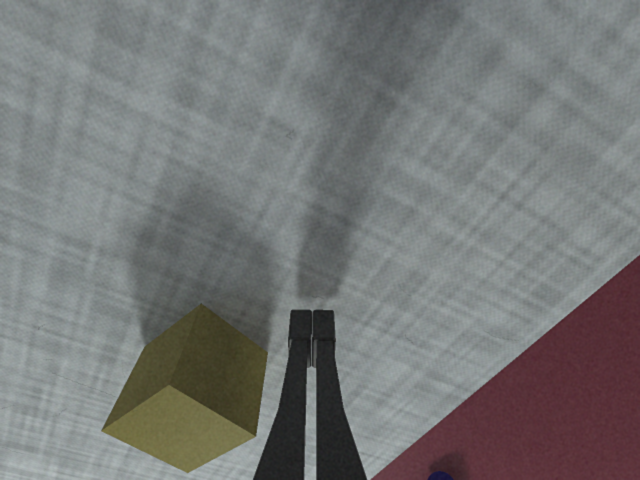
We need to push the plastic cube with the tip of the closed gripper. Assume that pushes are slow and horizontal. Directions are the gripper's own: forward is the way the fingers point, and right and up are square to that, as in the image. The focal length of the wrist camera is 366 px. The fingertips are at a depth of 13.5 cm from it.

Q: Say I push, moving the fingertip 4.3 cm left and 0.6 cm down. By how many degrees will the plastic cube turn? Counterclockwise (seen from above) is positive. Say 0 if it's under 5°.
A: 33

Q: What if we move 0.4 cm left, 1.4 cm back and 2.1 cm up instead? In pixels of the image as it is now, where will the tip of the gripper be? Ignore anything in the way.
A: [300, 306]

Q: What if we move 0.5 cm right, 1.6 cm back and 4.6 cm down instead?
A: [323, 436]
